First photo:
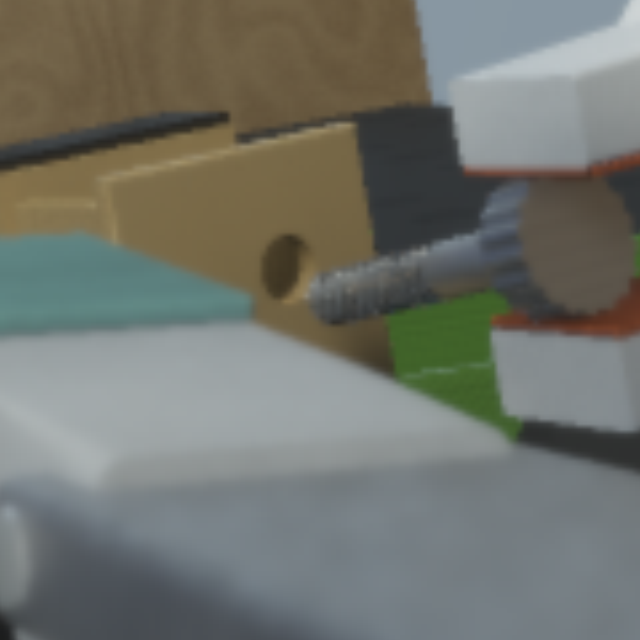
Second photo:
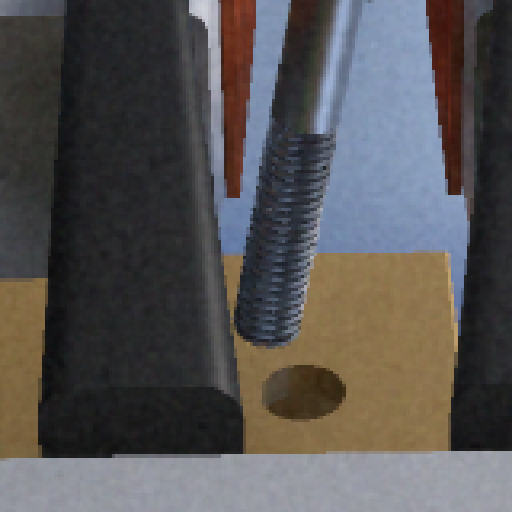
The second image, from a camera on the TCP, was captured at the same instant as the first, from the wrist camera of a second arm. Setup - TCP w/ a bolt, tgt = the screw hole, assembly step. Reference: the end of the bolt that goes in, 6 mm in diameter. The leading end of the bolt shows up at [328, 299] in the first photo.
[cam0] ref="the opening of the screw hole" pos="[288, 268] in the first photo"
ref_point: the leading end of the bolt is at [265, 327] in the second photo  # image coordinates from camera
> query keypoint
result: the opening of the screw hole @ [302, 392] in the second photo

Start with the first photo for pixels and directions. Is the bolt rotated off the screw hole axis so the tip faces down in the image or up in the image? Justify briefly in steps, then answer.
Tip at [328, 299]
30 mm back along its center line: [503, 256]
If it were straight, that would be at [512, 314]
The difference has a component of 56.9 px up in the image
At about 10.37 px/mm, that's 56.9 / 10.37 = 5.5 mm
Its rear end leans asin(5.5 / 30) = 11° that way, so its tip points down in the image
Answer: Down
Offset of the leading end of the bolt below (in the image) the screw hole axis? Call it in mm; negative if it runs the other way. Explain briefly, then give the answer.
Tip at [328, 299], screw hole at [288, 268]
Gap along the axis ≈ 6.6 mm
Pushed straight in, it lands at [293, 296]
Its miss has a component of 27.1 px down in the image
Scale that way ≈ 9.16 px/mm
Offset = 27.1 / 9.16 = 3.0 mm
Answer: +3.0
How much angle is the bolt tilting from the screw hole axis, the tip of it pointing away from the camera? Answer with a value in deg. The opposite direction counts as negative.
+2
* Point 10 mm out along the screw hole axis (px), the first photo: [342, 272]
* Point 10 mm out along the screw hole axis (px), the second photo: [300, 292]
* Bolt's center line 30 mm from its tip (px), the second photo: [324, 17]
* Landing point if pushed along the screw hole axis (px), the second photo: [267, 392]
